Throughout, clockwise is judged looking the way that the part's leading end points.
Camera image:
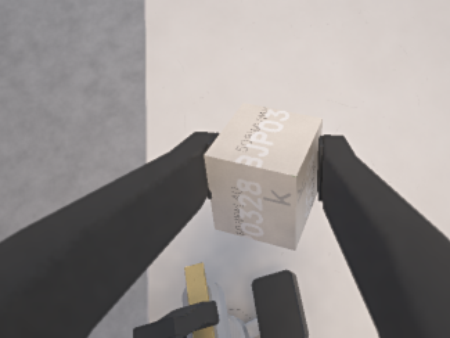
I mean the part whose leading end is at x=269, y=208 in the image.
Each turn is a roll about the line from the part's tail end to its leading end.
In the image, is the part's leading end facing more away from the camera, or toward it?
Away
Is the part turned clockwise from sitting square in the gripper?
Yes
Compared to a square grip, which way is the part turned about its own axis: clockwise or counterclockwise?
Clockwise
